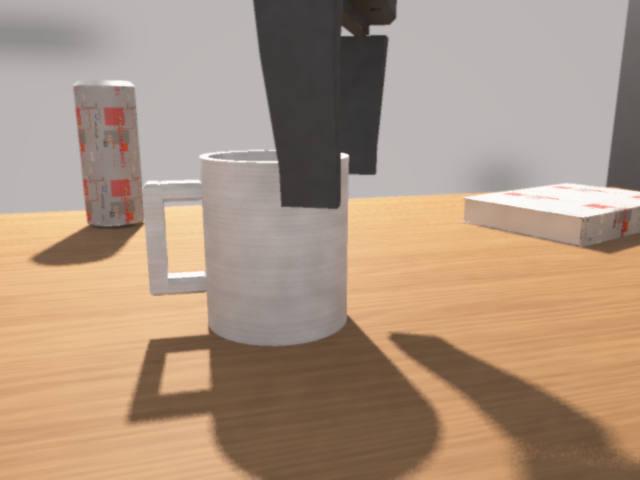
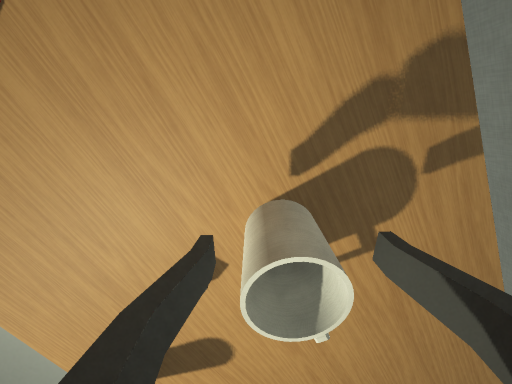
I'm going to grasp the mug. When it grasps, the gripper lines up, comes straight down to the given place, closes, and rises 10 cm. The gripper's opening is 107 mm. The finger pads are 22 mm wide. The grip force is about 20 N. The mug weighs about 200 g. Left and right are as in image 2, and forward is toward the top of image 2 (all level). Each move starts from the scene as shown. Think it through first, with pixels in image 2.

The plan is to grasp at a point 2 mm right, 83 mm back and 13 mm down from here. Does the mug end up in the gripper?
Open fingertips: [226, 319] and [348, 317]
Their height above the table: 58 mm
Way in: clear.
The fingers overlap it by 16 mm from their tips.
Width at the pads: 15 mm
Once gripped, the pads press on it head-on.
Weight: about 200 g
Center of mass: [288, 260], 51 mm horizontally from the middle of where it's gripped
The pads can hold that.
Answer: Yes.

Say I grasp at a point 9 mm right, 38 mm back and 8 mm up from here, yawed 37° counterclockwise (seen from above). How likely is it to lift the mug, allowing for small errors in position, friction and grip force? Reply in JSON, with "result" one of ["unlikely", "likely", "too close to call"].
Open fingertips: [247, 334] and [377, 261]
Their height above the table: 80 mm
Way in: clear.
The fingers overlap it by 7 mm from their tips.
Width at the pads: 73 mm
Once gripped, the pads press on it head-on.
Weight: about 200 g
Center of mass: [288, 260], 6 mm horizontally from the middle of where it's gripped
The pads can hold that.
Answer: {"result": "likely"}

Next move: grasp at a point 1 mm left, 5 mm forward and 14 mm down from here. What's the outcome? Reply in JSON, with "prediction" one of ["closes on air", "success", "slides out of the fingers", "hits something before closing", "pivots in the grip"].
Open fingertips: [216, 231] and [364, 228]
Their height above the table: 57 mm
Way in: clear.
The fingers overlap it by 29 mm from their tips.
They meet a corner or a slope.
That's too steep for friction to hold.
Answer: {"prediction": "slides out of the fingers"}

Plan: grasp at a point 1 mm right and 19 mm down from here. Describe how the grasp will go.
Open fingertips: [221, 233] and [363, 230]
Their height above the table: 53 mm
Way in: clear.
The fingers overlap it by 34 mm from their tips.
They meet a corner or a slope.
That's too steep for friction to hold.
Answer: It slips out as the fingers close.

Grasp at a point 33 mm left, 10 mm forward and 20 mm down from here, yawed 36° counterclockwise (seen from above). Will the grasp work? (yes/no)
Open fingertips: [193, 256] and [308, 177]
Their height above the table: 51 mm
Way in: clear.
Between the pads: nothing. They close 6 mm to the side of it.
Answer: no
